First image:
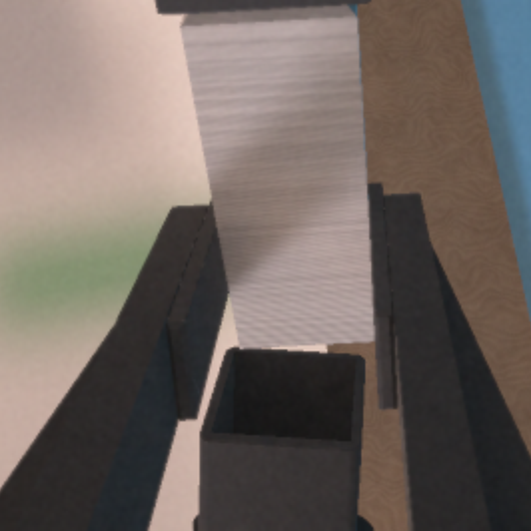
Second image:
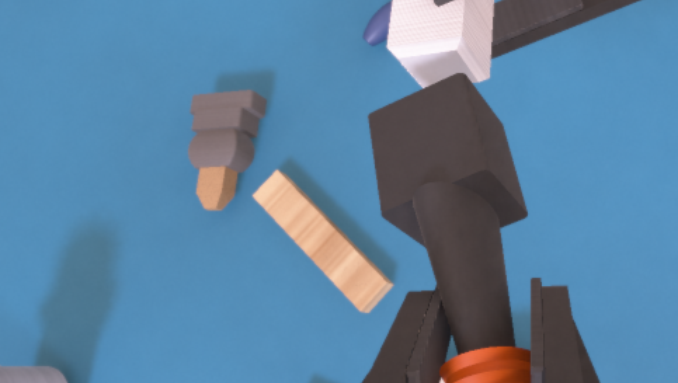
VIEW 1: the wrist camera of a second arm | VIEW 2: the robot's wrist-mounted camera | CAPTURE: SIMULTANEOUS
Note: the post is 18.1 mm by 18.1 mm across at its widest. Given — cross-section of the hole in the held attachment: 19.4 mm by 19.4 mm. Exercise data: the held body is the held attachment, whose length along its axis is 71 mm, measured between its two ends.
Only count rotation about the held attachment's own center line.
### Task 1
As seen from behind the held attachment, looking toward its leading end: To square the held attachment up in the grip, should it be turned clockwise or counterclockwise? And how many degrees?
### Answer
19 degrees clockwise

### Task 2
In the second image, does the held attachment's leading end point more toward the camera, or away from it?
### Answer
away
